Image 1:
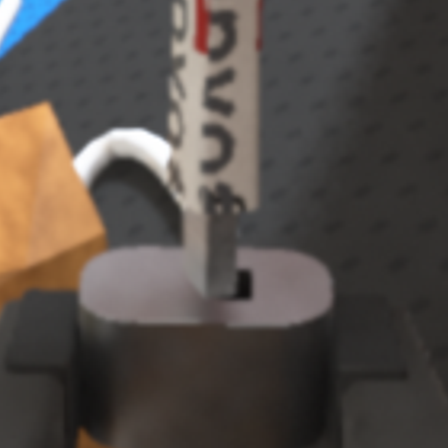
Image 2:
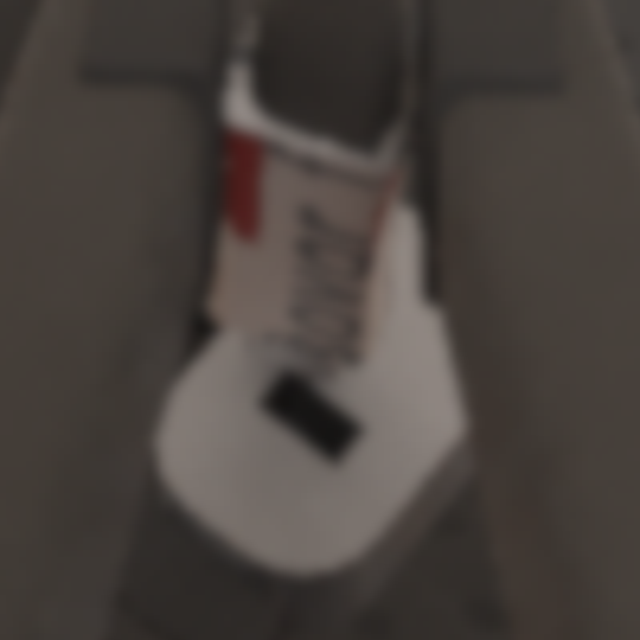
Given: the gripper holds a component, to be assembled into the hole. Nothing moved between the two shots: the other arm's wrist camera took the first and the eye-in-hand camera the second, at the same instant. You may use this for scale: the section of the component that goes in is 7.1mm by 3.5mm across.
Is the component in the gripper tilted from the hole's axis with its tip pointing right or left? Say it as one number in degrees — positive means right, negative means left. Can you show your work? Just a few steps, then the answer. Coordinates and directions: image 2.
Tip at [297, 347]
50 mm back along its center line: [327, 72]
If it were straight, that would be at [308, 47]
The difference has a component of 19.6 px right
At about 17.5 px/mm, that's 19.6 / 17.5 = 1.1 mm
Its rear end leans asin(1.1 / 50) = 1° that way, so its tip points left
Final answer: -1

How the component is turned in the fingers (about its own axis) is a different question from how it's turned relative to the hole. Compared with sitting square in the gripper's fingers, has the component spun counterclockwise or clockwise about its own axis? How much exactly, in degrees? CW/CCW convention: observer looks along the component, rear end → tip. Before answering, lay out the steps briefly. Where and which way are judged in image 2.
Across its tip, its midline runs from [249, 331] to [345, 363]
Square in the fingers, that would run from [247, 345] to [348, 348]
So it's rolled about 17° clockwise
Final answer: 17° clockwise

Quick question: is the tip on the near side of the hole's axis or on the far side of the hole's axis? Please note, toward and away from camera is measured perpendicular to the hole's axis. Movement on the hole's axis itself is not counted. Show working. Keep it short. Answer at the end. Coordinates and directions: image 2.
Image 2: tip at [297, 347], hole at [311, 416]
Image 1: tip at [209, 283], hole at [235, 284]
Let g be the gap along the axis, d the offset away from image 2's camera, and s the offset to the right in image 2
s ≈ -1.1 mm
In image 2 it looks 4.7 mm out along the axis: 0.32 g + 0.95 d + 0.01 s = 4.7
In image 1 it looks 0.0 mm out along the axis: 0.89 g - 0.28 d + 0.36 s = 0.0
Solving: g = 1.8 mm, d = 4.3 mm
Final answer: Far side

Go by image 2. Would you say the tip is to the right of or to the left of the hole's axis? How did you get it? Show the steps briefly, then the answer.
Tip at [297, 347], hole at [311, 416]
Gap along the axis ≈ 1.8 mm
Pushed straight in, it lands at [297, 356]
Its miss has a component of 16.3 px left
Scale that way ≈ 14.16 px/mm
Offset = 16.3 / 14.16 = 1.2 mm
Final answer: Left

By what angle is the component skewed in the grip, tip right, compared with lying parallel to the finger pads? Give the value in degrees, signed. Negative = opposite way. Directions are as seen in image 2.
-2

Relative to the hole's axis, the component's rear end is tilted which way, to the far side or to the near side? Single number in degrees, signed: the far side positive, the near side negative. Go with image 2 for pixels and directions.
-2

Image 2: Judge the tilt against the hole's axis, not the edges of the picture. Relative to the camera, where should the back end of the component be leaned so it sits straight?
Away from the camera

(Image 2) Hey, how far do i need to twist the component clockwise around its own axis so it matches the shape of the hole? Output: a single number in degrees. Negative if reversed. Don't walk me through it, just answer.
+20

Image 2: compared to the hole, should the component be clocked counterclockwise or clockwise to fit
clockwise
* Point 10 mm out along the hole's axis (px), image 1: [237, 200]
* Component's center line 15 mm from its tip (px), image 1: [212, 151]
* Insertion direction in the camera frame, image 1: [-0.01, 0.92, 0.40]
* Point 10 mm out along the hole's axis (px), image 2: [313, 368]
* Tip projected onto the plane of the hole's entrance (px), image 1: [208, 298]

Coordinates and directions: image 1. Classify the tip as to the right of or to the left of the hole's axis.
Left

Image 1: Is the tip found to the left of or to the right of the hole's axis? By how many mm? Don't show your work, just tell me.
2.8 mm left
